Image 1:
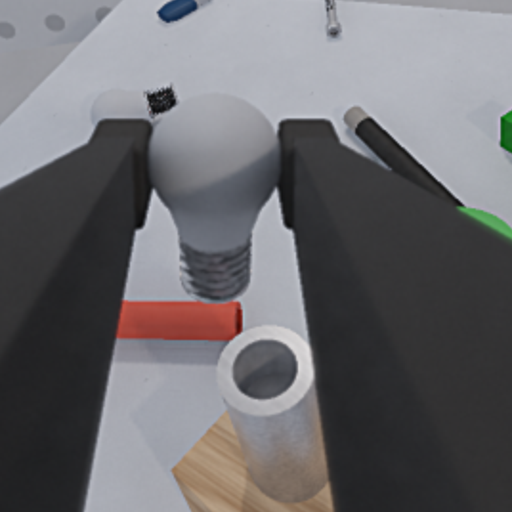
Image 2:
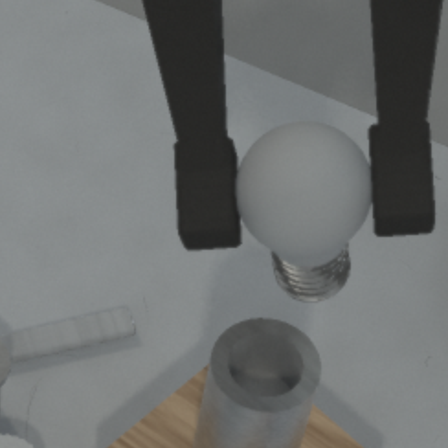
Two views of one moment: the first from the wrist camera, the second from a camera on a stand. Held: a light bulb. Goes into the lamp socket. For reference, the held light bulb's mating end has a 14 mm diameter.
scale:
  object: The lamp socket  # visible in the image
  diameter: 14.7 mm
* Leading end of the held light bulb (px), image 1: (215, 278)
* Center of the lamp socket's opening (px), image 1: (264, 368)
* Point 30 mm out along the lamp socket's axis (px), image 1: (239, 282)
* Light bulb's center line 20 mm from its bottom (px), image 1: (214, 199)
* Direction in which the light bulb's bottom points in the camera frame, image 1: [0.00, 0.85, 0.53]
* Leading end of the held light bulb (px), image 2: (312, 270)
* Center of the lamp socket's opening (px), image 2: (265, 364)
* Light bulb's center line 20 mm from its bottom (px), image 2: (306, 215)
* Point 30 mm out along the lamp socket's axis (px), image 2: (286, 279)
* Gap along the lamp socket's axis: 0.033 m
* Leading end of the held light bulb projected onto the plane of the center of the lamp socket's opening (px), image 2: (287, 363)
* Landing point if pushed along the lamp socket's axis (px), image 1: (245, 372)
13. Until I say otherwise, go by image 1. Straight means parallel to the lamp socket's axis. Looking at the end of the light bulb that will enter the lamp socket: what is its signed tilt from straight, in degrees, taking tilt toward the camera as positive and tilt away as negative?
2°
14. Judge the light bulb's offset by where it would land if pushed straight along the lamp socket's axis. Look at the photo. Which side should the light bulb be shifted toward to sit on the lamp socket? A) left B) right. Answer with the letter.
B
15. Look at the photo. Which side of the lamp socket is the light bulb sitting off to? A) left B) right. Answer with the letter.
A
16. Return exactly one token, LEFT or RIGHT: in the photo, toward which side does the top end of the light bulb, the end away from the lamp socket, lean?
RIGHT
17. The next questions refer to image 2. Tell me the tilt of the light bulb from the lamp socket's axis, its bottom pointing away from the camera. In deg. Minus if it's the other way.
8
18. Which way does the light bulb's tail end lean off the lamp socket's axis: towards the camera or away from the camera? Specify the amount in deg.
8° towards
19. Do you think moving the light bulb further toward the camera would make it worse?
No
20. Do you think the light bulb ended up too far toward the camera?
No
